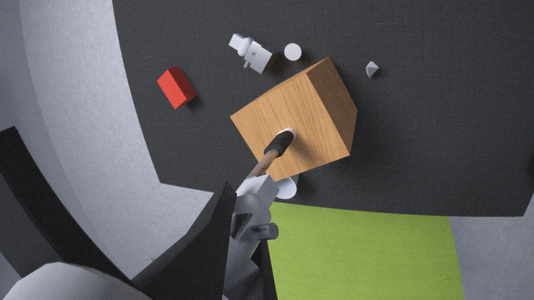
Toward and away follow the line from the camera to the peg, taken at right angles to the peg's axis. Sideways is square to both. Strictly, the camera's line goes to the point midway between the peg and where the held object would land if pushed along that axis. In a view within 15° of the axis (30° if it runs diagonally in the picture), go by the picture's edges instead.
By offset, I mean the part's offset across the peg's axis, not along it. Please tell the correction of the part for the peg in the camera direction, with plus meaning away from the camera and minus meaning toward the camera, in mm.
+23.2 mm
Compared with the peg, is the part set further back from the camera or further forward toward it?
Further forward
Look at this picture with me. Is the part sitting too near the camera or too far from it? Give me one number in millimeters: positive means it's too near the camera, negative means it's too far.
+23.2 mm
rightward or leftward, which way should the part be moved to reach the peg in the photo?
leftward
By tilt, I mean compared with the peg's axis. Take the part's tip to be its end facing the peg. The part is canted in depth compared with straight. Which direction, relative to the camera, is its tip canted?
Toward the camera
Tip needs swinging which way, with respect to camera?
Away from the camera.
